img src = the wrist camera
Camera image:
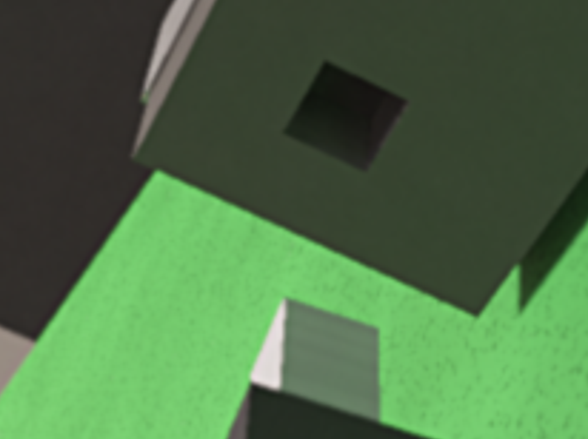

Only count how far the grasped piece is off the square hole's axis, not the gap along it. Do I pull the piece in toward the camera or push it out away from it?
Push it out away from the camera, 1 mm.

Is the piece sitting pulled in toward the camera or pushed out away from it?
Pulled in toward the camera, 1 mm.

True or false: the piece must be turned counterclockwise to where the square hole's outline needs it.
False

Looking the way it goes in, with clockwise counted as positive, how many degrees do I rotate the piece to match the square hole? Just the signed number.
+6

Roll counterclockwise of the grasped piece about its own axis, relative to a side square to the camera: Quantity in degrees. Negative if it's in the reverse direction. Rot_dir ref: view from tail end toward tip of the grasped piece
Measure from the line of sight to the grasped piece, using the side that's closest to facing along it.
-19

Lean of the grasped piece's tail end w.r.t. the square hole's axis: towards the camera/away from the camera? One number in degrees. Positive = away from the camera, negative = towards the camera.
-6

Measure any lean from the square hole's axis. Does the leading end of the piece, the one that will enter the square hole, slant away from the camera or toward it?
away

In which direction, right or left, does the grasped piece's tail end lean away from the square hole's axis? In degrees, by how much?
right, 3 deg

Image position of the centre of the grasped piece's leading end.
[314, 351]

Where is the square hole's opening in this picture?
[345, 117]

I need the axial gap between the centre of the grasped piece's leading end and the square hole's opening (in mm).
43 mm

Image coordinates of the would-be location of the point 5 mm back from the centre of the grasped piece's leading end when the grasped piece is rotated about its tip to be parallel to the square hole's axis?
[310, 385]

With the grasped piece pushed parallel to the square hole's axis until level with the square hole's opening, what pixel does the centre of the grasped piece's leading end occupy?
[345, 110]

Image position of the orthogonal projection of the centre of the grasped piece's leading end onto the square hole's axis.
[315, 359]

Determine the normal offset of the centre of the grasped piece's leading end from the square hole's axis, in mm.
1 mm
